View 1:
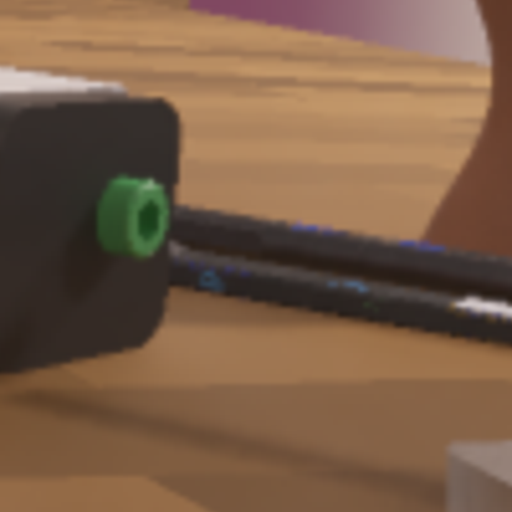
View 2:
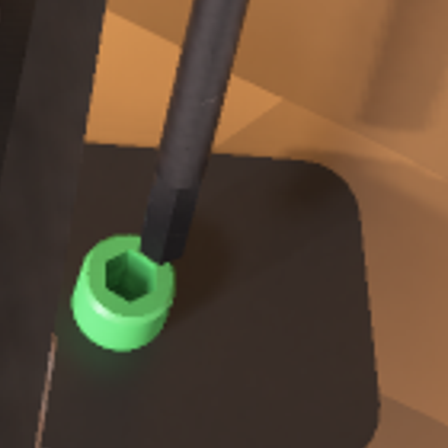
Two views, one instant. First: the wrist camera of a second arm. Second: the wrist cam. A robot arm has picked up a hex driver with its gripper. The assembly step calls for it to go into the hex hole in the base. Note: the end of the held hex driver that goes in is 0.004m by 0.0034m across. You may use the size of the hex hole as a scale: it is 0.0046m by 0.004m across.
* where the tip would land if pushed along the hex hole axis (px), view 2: (149, 278)
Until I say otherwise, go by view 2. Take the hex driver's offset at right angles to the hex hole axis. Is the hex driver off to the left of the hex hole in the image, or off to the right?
It's off to the right.
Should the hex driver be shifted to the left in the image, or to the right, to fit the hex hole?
It should be shifted to the left.
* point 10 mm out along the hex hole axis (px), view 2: (157, 199)
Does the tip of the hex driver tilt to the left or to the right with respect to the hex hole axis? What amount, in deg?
4.0° right
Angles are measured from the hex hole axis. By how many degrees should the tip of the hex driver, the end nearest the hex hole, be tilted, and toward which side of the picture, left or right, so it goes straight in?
4.0° to the left
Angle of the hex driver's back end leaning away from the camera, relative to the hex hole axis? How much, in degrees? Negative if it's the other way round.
-1.4
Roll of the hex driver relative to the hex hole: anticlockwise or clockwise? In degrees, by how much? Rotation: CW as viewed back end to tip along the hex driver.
6.2° clockwise
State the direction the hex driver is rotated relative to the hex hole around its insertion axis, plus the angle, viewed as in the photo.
clockwise, 6.2°
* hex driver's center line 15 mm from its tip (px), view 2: (191, 124)
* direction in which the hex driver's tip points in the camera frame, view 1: [-0.83, -0.11, 0.54]
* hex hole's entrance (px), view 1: (149, 220)
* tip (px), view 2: (161, 244)
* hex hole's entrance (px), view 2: (130, 275)
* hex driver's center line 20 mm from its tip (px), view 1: (364, 259)
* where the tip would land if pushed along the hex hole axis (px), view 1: (140, 220)
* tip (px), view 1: (179, 228)
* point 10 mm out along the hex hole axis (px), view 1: (233, 236)
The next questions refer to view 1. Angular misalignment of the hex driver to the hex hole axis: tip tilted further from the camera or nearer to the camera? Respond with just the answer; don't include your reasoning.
nearer
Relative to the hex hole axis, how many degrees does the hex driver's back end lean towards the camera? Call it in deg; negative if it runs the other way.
-4.1
